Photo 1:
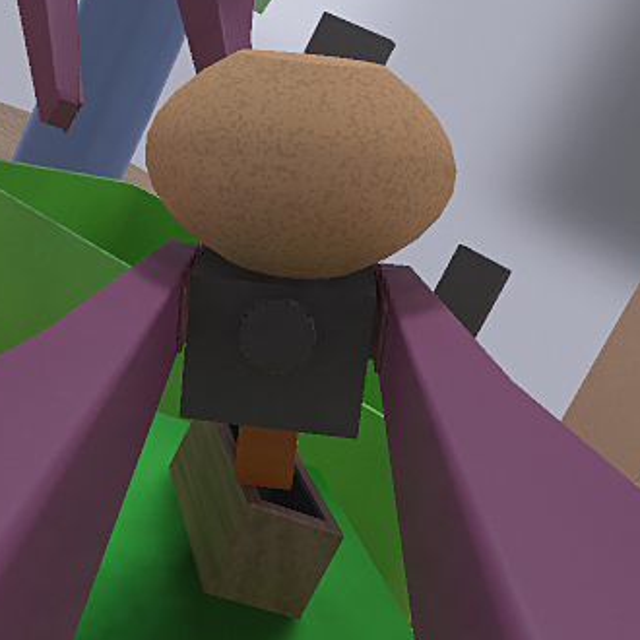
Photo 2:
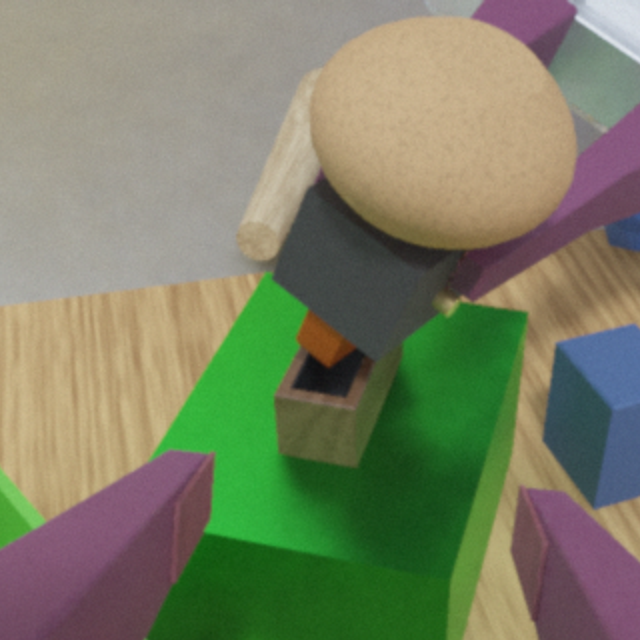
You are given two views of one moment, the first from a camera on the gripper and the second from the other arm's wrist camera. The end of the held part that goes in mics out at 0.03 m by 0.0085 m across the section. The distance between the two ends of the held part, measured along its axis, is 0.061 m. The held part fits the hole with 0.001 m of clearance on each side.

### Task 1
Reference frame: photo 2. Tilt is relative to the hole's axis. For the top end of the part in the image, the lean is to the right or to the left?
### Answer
right

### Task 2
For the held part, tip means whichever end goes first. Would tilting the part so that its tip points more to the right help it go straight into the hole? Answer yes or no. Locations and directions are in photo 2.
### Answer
yes

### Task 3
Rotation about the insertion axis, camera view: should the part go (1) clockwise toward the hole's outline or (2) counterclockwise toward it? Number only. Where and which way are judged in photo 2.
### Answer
2

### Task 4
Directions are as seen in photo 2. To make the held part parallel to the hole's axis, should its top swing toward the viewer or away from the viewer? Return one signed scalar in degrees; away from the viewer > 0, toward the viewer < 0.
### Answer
6

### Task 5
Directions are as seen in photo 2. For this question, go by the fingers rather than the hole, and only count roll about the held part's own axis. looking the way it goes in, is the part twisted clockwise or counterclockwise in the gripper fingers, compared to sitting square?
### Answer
clockwise

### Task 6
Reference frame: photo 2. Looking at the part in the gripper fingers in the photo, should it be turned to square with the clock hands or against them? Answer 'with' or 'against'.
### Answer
against

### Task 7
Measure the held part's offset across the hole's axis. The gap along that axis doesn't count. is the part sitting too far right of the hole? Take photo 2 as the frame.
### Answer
yes

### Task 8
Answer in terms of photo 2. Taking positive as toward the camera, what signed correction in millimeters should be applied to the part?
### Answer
+1 mm

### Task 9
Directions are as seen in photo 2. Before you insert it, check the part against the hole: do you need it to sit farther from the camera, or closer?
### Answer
Closer
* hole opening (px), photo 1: [268, 458]
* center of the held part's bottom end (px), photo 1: [270, 442]
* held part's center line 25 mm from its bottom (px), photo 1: [286, 296]
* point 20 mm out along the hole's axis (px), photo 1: [323, 353]
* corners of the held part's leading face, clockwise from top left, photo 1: [255, 403], [300, 409], [289, 489], [235, 483]
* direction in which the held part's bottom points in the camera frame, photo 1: [-0.11, 0.96, 0.26]
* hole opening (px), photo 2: [342, 343]
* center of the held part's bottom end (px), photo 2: [352, 326]
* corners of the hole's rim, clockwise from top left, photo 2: [339, 296], [387, 304], [344, 396], [292, 387]
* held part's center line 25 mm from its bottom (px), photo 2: [399, 230]
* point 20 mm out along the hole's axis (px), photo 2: [339, 258]
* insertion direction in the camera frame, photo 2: [0.00, 0.73, 0.69]
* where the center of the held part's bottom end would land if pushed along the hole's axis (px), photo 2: [353, 339]
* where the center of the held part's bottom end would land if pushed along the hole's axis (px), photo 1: [261, 460]

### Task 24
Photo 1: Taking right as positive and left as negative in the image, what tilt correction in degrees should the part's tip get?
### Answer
-19°

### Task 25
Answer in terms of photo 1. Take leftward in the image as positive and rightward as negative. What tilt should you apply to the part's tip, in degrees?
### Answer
19°
